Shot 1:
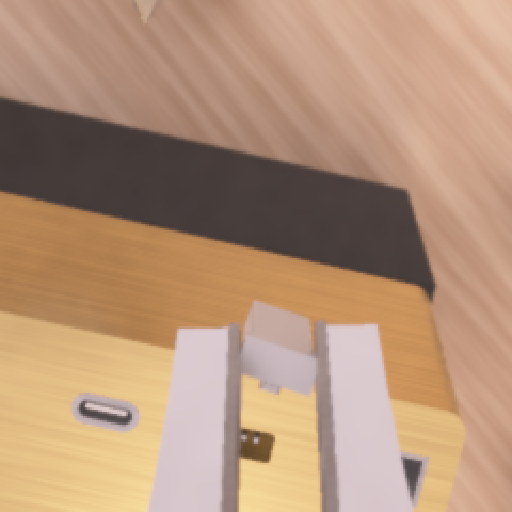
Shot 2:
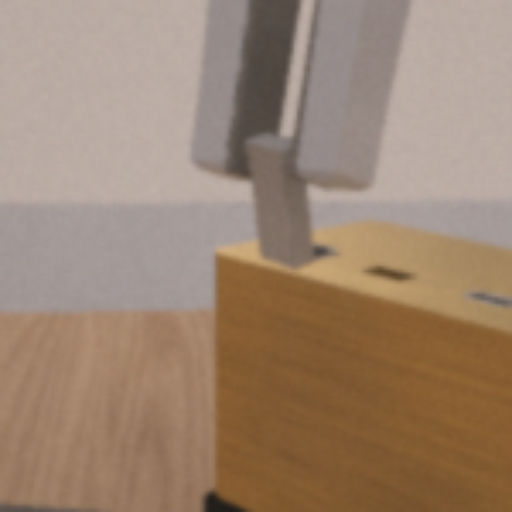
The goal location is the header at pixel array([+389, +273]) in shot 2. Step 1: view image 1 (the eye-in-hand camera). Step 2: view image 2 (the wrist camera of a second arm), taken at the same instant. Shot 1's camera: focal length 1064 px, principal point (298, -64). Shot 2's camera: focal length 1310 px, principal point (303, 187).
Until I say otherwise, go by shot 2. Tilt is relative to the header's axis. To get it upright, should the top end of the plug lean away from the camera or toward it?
away
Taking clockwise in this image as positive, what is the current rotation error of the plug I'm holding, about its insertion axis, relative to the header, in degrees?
+5°
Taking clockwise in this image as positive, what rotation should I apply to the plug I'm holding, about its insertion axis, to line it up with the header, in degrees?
-5°
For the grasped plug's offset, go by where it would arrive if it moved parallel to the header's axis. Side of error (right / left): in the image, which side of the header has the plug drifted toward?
Left
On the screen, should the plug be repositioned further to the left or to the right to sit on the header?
It should be repositioned further to the right.
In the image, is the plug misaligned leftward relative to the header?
Yes
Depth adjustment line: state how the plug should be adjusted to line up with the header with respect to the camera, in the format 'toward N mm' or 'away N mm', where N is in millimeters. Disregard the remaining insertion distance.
away 16 mm
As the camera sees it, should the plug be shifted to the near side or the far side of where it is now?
the far side
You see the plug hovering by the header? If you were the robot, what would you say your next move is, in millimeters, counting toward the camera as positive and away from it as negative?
-16 mm
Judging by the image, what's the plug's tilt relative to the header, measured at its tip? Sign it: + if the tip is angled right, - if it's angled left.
6°
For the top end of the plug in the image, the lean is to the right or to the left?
left
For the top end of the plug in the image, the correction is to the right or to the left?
right
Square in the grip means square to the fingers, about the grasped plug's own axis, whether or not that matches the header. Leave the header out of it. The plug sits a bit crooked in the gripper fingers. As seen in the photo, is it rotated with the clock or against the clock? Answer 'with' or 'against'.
with
